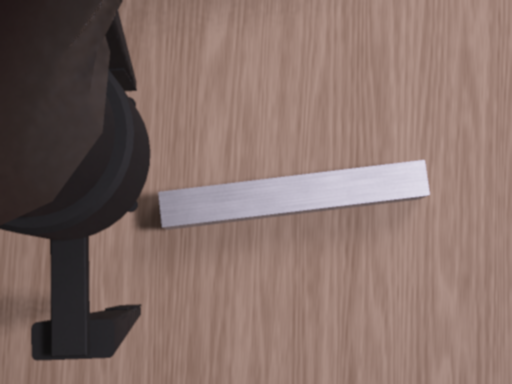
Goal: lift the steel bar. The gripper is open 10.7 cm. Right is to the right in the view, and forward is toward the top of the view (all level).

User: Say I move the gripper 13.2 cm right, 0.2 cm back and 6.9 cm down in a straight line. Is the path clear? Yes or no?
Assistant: No
